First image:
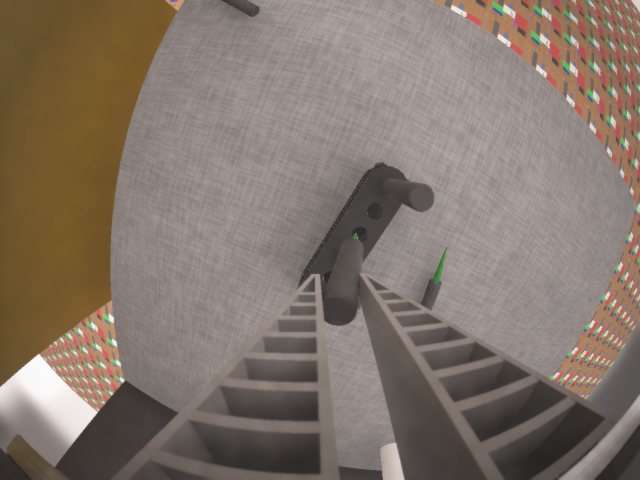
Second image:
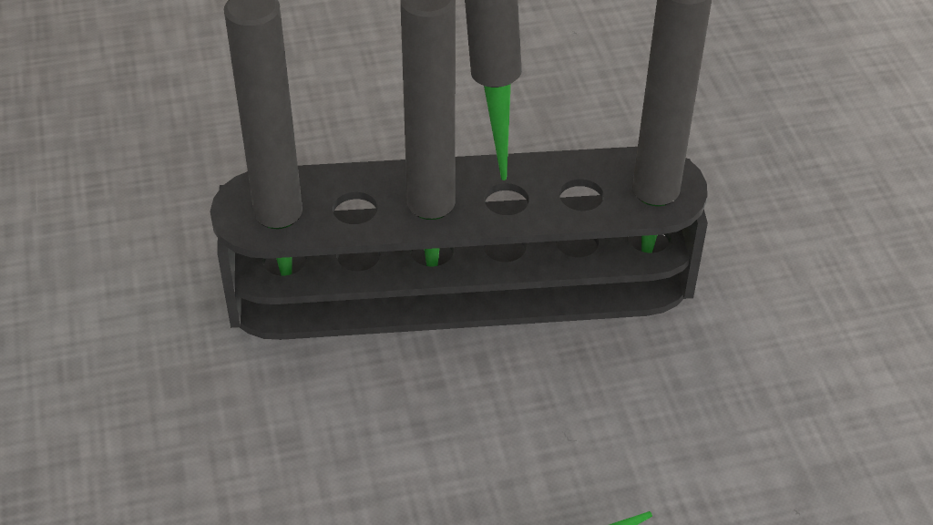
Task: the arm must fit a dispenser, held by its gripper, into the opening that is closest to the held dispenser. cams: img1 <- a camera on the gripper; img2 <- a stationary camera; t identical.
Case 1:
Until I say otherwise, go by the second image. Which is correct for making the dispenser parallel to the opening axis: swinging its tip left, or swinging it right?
Left
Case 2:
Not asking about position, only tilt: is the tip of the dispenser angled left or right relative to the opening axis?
Right
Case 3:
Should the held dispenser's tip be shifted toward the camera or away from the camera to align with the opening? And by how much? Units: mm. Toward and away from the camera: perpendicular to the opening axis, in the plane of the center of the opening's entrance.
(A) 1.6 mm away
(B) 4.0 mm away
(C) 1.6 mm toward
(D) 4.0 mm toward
D
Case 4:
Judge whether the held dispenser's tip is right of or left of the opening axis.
Left
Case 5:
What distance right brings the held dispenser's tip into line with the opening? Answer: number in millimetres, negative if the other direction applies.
1.0
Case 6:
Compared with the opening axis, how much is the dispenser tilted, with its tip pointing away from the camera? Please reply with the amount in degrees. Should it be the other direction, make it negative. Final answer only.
-5.6
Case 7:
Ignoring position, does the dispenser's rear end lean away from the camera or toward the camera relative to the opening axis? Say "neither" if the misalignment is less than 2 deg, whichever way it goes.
Away
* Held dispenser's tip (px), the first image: (355, 234)
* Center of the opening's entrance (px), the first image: (359, 234)
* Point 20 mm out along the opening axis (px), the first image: (362, 241)
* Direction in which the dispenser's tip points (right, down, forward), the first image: [0.19, -0.27, 0.94]
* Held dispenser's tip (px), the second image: (503, 178)
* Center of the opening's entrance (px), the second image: (506, 199)
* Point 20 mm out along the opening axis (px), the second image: (508, 150)
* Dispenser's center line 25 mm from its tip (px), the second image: (499, 110)
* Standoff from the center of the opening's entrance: 4.6 mm
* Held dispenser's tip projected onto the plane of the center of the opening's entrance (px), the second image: (503, 189)
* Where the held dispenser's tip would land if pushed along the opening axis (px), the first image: (355, 232)
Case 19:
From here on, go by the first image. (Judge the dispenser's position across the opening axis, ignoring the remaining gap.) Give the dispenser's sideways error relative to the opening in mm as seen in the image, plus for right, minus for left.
-3.8 mm
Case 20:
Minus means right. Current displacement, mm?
3.8 mm
